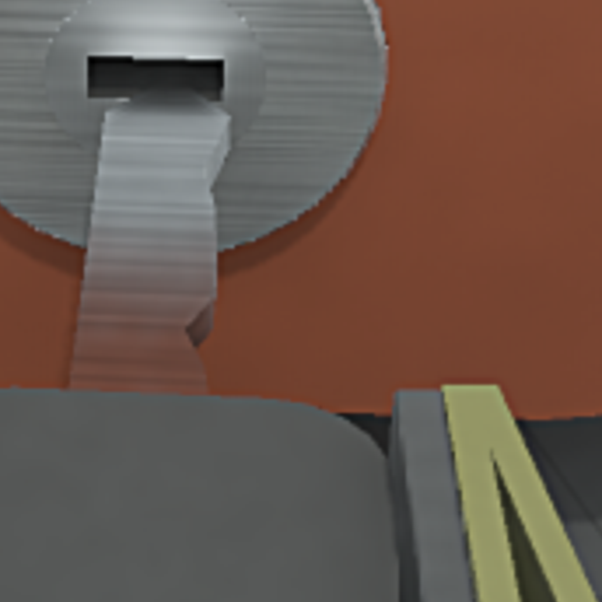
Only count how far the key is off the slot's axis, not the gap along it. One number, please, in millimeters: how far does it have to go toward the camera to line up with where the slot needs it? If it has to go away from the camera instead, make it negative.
+1.6 mm
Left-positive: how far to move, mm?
1.0 mm
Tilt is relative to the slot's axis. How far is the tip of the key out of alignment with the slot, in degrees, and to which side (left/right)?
2.2 degrees, right
